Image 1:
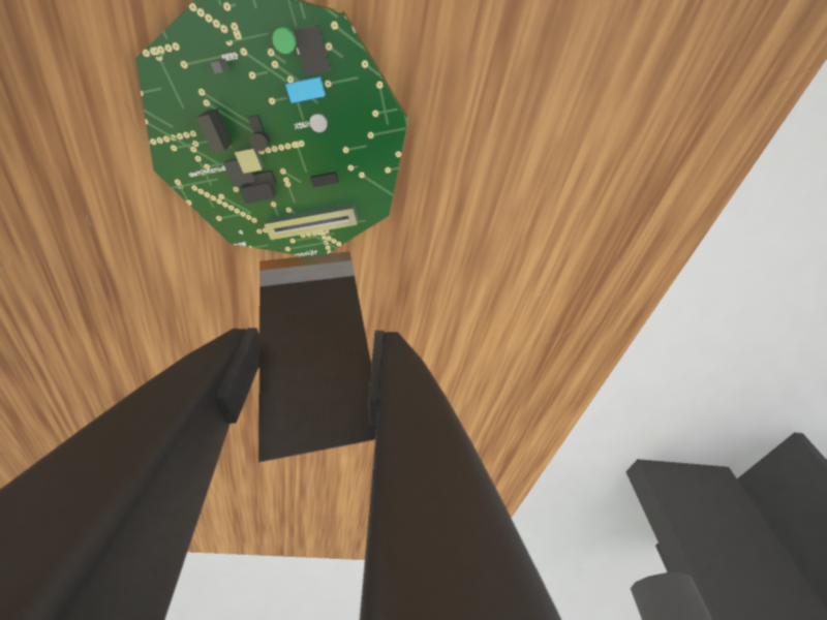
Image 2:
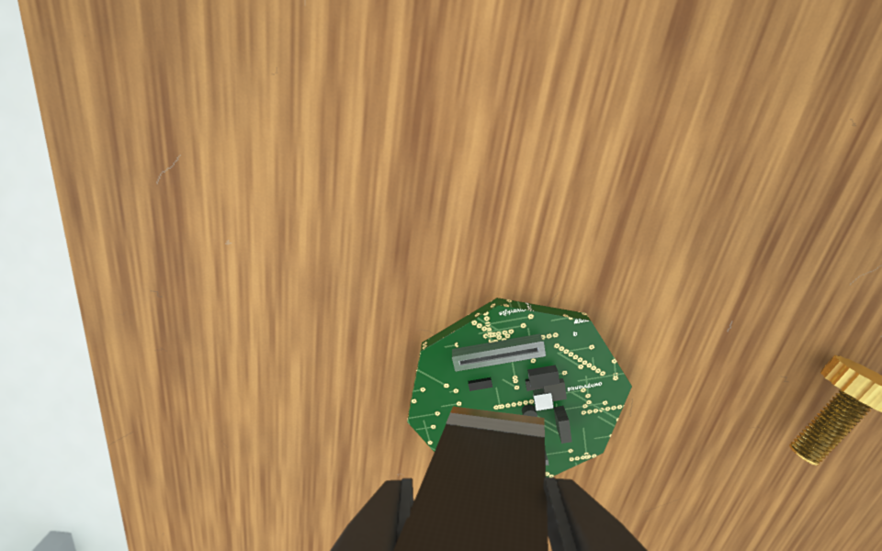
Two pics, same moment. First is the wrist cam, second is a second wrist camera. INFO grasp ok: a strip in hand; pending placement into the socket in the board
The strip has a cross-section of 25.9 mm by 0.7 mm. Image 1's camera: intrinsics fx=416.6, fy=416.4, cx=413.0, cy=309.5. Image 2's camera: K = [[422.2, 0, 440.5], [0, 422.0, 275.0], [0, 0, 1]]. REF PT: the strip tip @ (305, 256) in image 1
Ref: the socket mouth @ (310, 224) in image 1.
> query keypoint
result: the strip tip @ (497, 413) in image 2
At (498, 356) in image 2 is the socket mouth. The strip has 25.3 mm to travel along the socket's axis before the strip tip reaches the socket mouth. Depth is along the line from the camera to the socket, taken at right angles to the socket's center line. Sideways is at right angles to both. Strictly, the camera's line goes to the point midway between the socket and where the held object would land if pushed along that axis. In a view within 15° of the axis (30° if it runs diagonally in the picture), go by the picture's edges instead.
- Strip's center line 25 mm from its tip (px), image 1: (312, 323)
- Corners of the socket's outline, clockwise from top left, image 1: (273, 229), (348, 216), (349, 219), (274, 232)
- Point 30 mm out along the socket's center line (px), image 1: (293, 272)
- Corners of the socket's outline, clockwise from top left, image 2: (459, 361), (537, 348), (538, 351), (460, 364)
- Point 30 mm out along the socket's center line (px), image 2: (510, 417)
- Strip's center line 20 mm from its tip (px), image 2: (490, 452)
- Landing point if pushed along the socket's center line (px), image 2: (489, 362)
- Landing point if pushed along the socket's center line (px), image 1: (318, 218)
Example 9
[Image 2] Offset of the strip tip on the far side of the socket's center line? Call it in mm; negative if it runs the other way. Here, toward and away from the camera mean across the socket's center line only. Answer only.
1.8
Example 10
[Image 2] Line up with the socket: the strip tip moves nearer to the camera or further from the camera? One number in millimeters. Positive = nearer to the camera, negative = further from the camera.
1.8
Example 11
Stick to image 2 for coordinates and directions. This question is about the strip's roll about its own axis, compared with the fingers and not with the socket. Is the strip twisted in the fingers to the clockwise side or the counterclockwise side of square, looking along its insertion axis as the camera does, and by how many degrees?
the clockwise side, 2 degrees
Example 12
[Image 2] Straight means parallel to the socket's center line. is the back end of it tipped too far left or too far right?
left
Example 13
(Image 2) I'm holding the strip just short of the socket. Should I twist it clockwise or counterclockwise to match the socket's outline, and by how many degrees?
Counterclockwise, 12 degrees.
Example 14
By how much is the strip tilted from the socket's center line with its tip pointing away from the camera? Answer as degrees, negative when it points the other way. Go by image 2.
15
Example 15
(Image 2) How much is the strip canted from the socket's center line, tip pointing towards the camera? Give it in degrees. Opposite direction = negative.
-15
